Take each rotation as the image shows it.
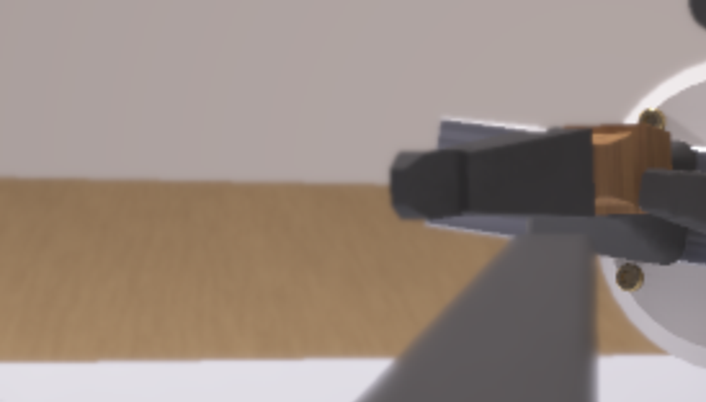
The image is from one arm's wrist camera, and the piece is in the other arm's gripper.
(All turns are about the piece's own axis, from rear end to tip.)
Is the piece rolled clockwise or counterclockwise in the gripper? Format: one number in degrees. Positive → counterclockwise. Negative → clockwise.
8
